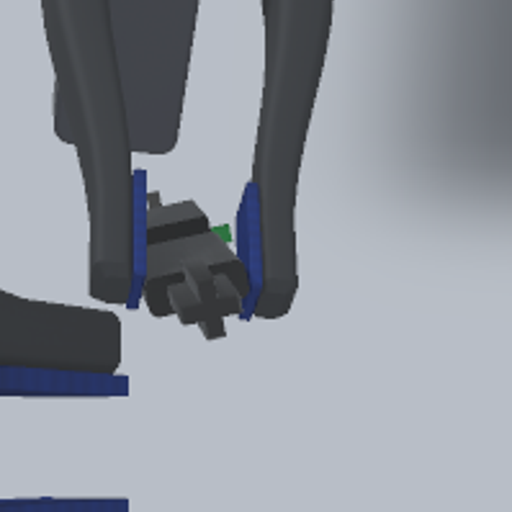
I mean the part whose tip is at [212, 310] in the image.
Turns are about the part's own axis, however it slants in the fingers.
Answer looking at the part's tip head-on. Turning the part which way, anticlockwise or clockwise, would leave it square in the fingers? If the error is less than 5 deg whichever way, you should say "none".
clockwise

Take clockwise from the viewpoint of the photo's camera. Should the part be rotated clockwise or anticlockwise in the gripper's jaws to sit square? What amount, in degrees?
clockwise, 19 deg
